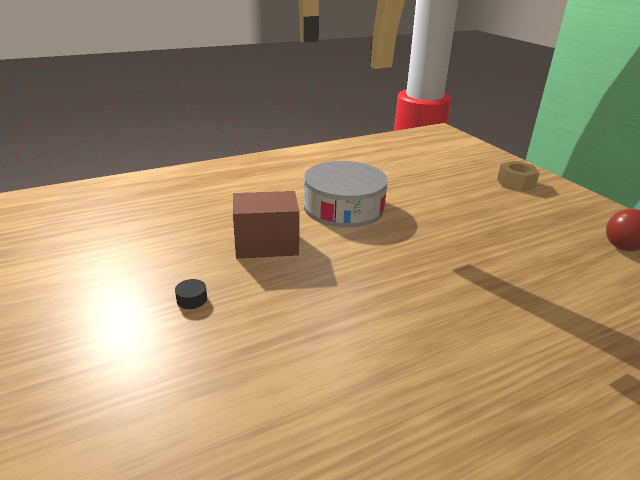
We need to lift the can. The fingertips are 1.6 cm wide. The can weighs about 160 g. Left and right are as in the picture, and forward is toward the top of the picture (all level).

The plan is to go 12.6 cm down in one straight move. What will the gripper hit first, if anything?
Nothing
